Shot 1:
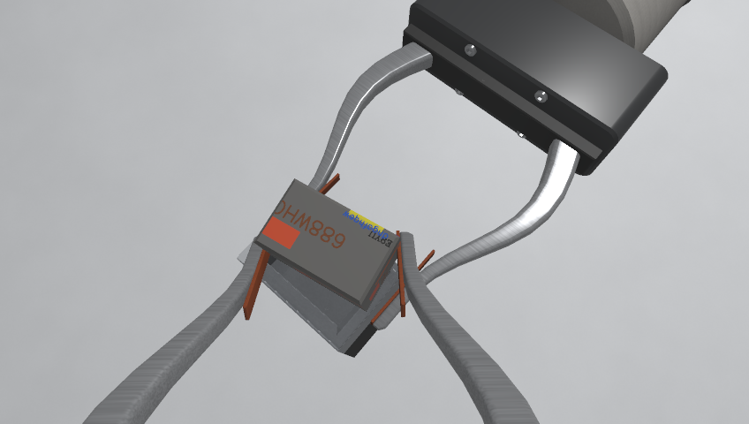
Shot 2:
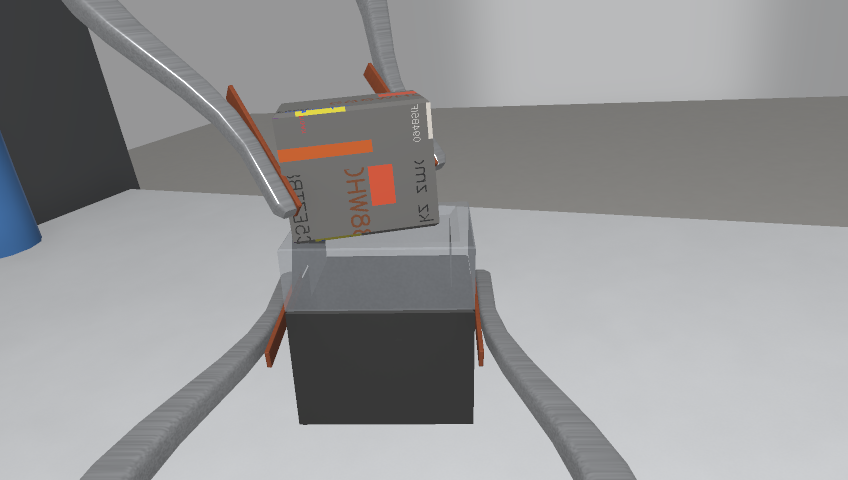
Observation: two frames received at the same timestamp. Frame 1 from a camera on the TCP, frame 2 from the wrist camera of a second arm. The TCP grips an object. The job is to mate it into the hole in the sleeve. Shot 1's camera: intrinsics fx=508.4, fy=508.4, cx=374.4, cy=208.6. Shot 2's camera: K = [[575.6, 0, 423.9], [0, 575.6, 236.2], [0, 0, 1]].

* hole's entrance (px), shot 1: (319, 264)
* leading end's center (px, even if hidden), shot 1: (337, 257)
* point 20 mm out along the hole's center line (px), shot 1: (307, 249)
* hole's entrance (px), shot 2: (382, 222)
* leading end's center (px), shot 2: (365, 222)
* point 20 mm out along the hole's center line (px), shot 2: (378, 145)
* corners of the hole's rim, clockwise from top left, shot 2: (322, 209), (449, 207), (451, 238), (305, 240)
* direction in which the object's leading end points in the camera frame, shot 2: [0.08, 0.93, 0.35]
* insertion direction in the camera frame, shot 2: [0.02, 0.93, 0.38]
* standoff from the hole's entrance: 2.4 mm
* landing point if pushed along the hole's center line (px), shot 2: (365, 231)
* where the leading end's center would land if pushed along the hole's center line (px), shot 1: (338, 258)

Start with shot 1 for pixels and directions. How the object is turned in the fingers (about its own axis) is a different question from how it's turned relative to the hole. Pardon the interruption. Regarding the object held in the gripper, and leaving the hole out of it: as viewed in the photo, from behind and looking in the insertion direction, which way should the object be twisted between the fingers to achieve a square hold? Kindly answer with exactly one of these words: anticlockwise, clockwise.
anticlockwise

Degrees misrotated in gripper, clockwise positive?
+31.1°

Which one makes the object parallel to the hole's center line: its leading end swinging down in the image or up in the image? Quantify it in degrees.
3.7° down

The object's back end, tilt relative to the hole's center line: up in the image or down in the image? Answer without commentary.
down

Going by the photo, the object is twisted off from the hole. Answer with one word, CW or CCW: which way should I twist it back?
CW

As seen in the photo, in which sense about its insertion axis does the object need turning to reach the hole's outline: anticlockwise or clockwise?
clockwise

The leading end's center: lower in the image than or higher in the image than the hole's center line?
higher

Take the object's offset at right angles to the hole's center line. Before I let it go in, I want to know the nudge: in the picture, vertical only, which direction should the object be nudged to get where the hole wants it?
Down

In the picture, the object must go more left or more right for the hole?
More left

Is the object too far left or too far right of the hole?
right

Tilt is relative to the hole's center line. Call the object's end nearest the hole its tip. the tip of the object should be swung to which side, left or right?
right

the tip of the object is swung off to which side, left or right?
left
